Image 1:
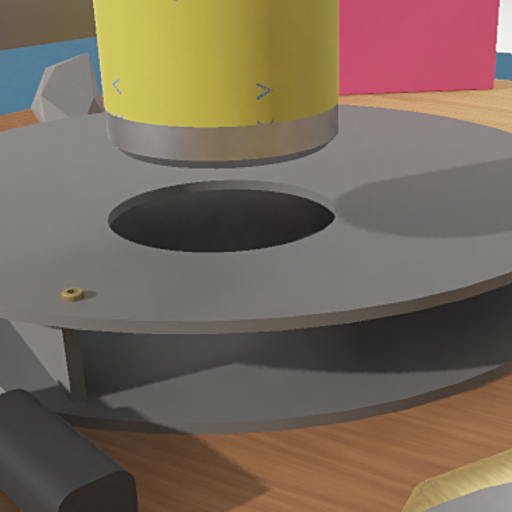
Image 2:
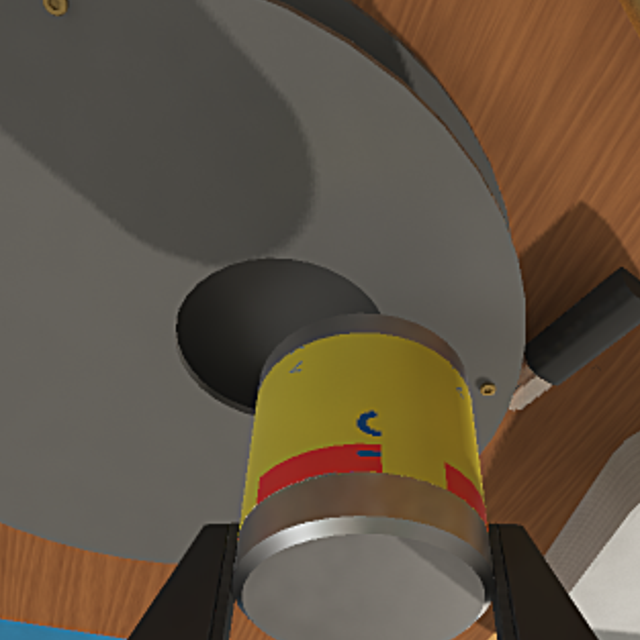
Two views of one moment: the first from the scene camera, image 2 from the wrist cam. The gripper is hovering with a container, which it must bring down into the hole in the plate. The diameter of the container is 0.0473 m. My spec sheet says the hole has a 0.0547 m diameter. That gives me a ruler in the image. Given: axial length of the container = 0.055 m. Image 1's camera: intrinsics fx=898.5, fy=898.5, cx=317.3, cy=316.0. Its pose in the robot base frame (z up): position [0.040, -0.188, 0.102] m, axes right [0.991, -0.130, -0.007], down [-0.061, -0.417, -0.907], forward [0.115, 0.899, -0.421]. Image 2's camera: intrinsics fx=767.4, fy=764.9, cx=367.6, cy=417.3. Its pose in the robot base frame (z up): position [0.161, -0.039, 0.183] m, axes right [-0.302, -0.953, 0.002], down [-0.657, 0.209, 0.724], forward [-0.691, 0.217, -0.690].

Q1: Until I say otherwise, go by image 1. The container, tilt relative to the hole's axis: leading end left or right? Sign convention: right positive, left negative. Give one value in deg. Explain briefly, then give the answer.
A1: Leading end at (225, 140)
20 mm back along its center line: (219, 41)
If it were straight, that would be at (219, 41)
The difference has a component of 0.0 px right
At about 5.05 px/mm, that's 0.0 / 5.05 = 0.0 mm
Its back end leans asin(0.0 / 20) = 0° that way
Final answer: 0

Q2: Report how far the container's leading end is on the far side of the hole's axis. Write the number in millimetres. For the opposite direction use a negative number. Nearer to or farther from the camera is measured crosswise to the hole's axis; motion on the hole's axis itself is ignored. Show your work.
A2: Image 1: leading end at (225, 140), hole at (223, 212)
Image 2: leading end at (364, 388), hole at (282, 347)
Let g be the gap along the axis, d the offset away from image 1's camera, and s the offset to the right in image 1
s ≈ 1.2 mm
In image 1 it looks 14.8 mm out along the axis: 0.95 g + 0.31 d = 14.8
In image 2 it looks 19.4 mm across the axis (right is positive): -0.9 d - 0.43 s = 19.4
Solving: g = 22.8 mm, d = -22.1 mm
Final answer: -22.1

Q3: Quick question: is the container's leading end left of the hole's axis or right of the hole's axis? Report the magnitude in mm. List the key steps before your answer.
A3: Leading end at (225, 140), hole at (223, 212)
Gap along the axis ≈ 22.8 mm
Pushed straight in, it lands at (230, 243)
Its miss has a component of 5.2 px right
Scale that way ≈ 4.37 px/mm
Offset = 5.2 / 4.37 = 1.2 mm
Final answer: right, 1.2 mm
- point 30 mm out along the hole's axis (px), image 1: (216, 85)
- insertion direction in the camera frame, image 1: [0.01, 0.91, 0.42]
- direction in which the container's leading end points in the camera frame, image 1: [0.01, 0.91, 0.42]
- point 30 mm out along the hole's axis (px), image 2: (272, 433)
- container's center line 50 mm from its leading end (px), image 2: (363, 578)
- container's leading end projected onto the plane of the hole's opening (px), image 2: (364, 325)
